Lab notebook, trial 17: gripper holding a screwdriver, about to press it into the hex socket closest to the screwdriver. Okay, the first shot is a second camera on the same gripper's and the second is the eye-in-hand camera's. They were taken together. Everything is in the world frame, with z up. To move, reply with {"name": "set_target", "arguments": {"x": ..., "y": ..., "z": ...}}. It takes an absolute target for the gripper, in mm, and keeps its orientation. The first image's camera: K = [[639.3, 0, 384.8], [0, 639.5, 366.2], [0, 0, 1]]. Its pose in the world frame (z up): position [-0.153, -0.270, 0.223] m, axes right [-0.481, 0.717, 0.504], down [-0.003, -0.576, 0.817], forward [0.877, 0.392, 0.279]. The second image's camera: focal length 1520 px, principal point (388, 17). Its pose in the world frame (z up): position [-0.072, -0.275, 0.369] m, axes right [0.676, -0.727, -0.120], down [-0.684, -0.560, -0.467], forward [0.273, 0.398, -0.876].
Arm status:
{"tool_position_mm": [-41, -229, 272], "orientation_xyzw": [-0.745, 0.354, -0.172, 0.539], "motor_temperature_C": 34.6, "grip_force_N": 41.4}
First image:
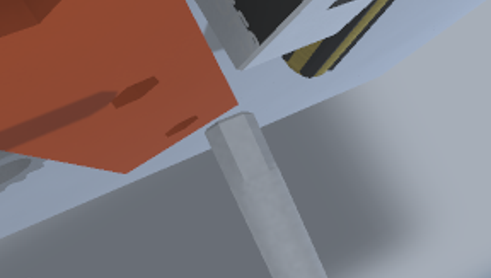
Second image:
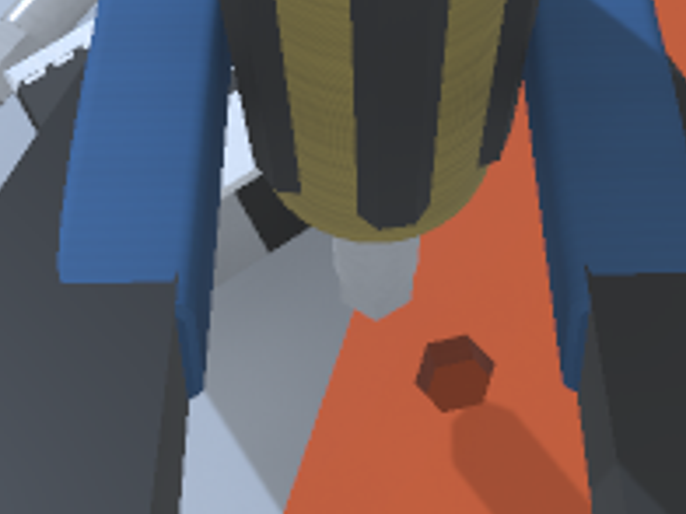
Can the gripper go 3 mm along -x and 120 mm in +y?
{"name": "set_target", "arguments": {"x": -44, "y": -109, "z": 272}}
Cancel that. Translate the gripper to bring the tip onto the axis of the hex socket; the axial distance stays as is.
{"name": "set_target", "arguments": {"x": -41, "y": -240, "z": 272}}
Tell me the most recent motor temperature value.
34.6 C
